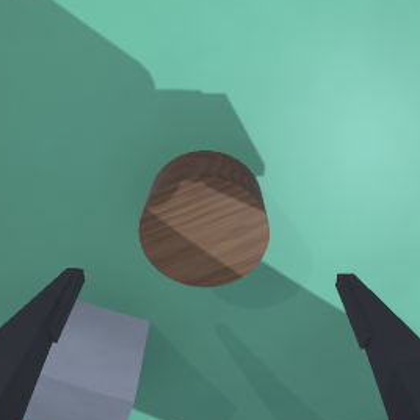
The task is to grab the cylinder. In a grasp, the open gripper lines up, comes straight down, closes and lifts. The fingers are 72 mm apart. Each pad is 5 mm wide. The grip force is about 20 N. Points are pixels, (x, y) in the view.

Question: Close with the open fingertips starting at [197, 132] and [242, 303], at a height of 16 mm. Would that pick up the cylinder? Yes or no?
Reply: Yes
